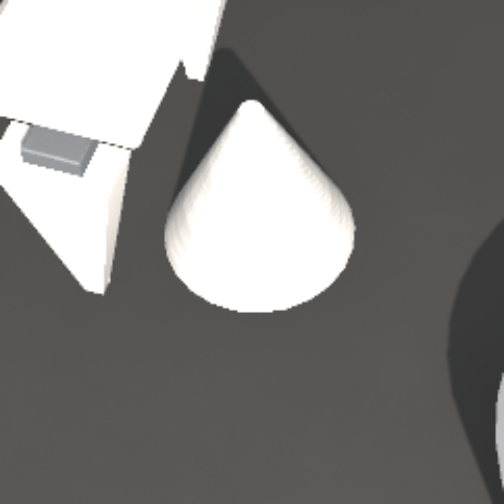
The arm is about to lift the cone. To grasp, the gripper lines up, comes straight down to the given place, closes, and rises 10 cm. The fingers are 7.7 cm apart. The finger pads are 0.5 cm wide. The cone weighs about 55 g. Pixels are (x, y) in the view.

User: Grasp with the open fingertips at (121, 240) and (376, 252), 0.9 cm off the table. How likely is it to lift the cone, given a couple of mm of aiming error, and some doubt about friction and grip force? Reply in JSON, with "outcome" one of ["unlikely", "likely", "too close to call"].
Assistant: {"outcome": "too close to call"}
